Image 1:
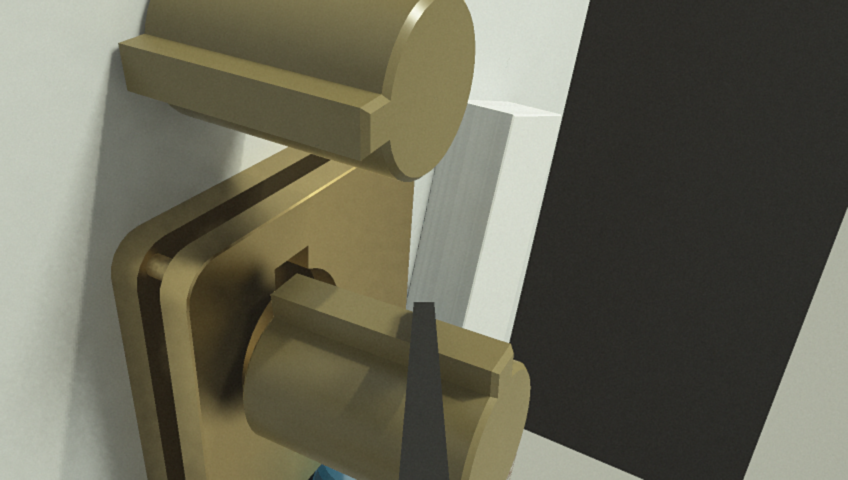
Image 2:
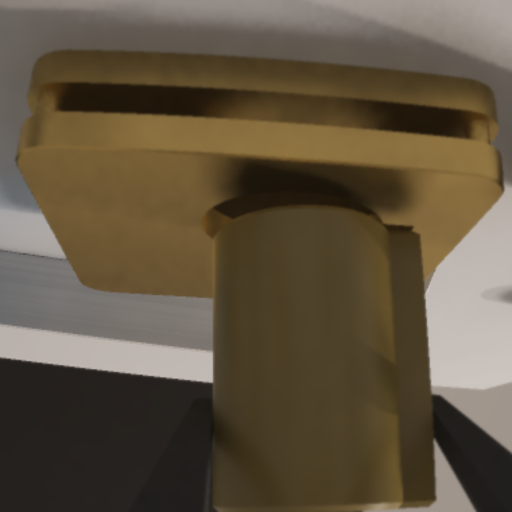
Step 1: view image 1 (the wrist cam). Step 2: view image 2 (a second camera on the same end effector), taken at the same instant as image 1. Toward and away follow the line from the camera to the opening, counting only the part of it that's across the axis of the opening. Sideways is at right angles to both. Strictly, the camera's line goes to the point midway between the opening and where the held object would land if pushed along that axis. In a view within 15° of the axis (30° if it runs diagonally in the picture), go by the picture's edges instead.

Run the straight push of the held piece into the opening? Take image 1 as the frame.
Not yet. Swing the held piece's rear end 2° down in the image and 2° farther from the camera, pivoting on its leading end. Twist it 2° clockwise, as seen from its rear end. Shift the held piece 5 mm up in the image and 6 mm farther from the camera. Then slide it straight in.
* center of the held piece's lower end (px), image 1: (289, 363)
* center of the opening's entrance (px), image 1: (294, 342)
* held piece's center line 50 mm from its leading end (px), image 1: (477, 437)
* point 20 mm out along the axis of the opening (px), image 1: (360, 370)
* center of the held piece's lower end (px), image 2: (301, 236)
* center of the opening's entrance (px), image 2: (292, 228)
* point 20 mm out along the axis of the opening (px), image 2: (290, 317)
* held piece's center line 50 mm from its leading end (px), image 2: (307, 484)
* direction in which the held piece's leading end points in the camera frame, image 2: [-0.01, -0.96, 0.28]
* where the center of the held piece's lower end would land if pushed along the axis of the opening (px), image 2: (301, 215)
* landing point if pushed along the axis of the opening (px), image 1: (274, 356)
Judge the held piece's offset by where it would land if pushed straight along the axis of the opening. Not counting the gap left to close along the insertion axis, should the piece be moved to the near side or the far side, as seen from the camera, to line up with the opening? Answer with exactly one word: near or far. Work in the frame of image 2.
far
